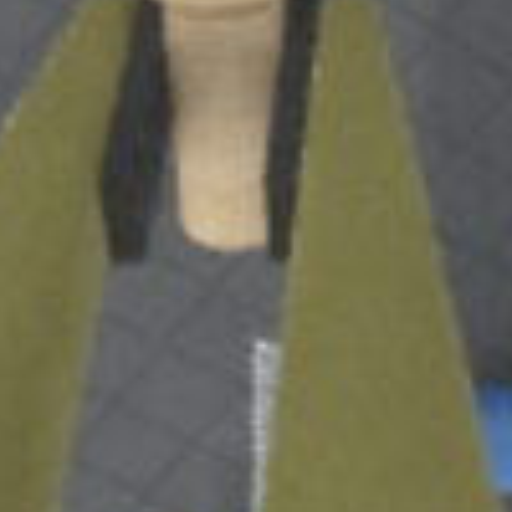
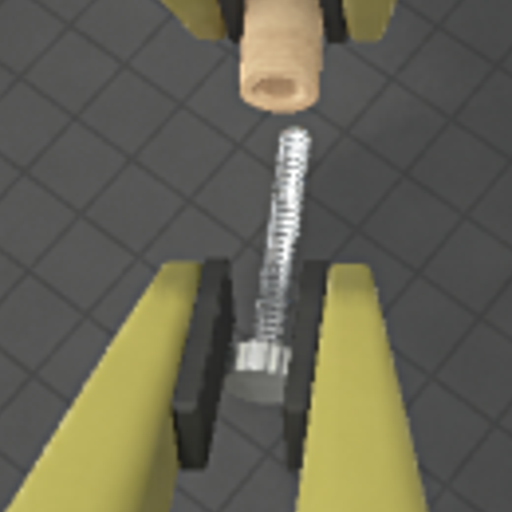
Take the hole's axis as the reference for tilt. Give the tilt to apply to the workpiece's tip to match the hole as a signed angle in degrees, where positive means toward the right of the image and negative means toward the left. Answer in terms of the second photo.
-4°

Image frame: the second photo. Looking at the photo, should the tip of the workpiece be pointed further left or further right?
It should be pointed further left.

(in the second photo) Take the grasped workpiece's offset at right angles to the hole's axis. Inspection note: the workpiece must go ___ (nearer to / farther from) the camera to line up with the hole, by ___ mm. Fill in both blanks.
Farther from, 4 mm

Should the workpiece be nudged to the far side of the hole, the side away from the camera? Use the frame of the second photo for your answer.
Yes

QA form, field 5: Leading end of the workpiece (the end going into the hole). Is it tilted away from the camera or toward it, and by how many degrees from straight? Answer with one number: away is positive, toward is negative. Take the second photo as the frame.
4°

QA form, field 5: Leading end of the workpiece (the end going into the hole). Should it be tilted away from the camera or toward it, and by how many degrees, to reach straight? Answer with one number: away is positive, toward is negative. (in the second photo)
-4°

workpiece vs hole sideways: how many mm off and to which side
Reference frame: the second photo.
2 mm, right
